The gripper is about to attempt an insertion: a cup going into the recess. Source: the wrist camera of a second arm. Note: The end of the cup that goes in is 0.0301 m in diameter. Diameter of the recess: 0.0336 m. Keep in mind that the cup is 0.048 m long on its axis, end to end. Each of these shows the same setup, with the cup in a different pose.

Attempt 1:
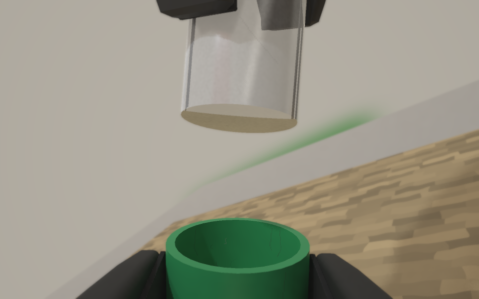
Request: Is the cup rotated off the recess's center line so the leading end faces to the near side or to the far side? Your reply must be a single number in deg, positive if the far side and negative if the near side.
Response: -14
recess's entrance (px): (237, 239)

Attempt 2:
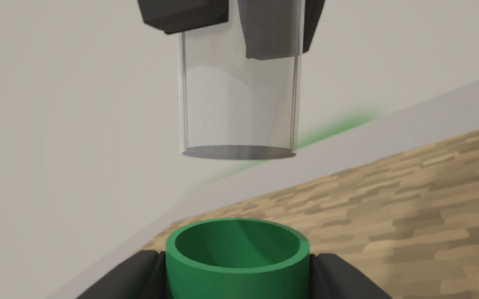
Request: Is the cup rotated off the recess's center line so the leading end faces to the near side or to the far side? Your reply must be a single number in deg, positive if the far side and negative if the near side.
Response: 0
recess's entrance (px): (237, 239)

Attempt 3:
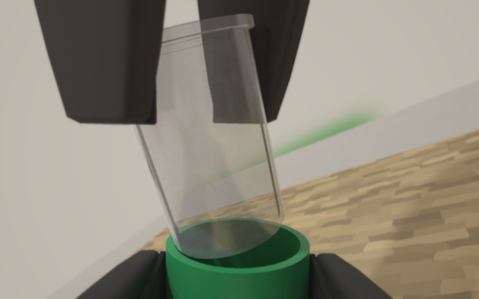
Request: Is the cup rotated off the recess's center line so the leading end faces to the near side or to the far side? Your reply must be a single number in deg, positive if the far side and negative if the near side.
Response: 11
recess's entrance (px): (237, 239)

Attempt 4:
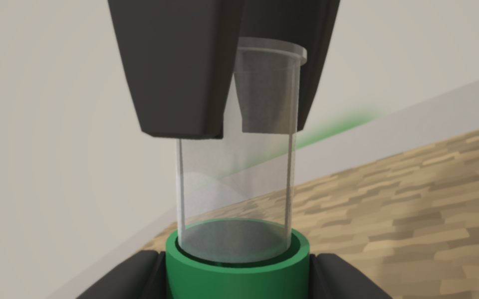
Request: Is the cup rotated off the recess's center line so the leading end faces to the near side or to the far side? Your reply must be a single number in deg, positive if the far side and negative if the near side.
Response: 0
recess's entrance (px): (237, 239)

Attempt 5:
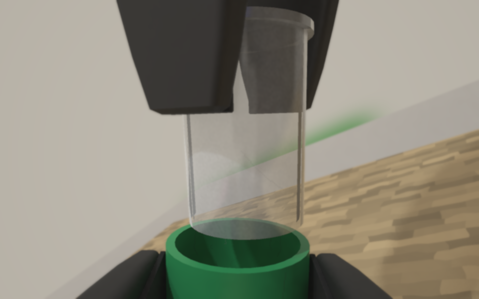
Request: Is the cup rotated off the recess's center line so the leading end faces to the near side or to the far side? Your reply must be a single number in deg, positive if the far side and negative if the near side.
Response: 0
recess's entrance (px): (237, 239)
